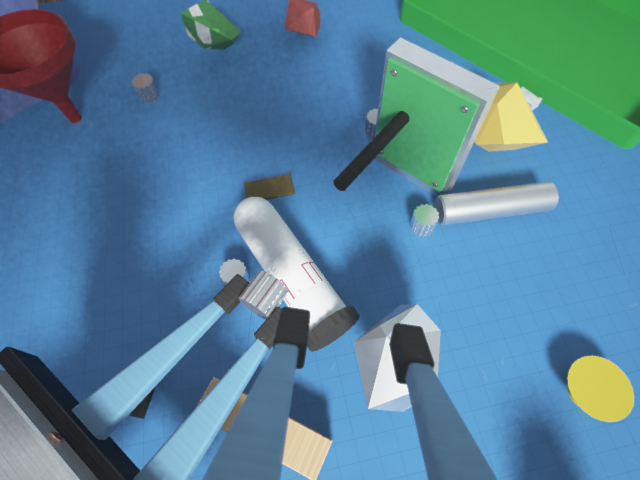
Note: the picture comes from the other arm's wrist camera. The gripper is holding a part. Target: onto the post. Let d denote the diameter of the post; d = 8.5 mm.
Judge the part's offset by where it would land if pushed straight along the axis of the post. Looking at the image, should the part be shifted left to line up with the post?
Yes
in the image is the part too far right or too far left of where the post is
too far right
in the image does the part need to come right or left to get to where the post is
left
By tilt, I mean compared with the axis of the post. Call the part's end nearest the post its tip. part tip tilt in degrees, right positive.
-6
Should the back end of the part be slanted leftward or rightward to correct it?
It should be slanted leftward.
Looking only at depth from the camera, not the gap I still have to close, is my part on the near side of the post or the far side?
It's on the near side.
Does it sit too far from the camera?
No.
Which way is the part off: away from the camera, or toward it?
toward
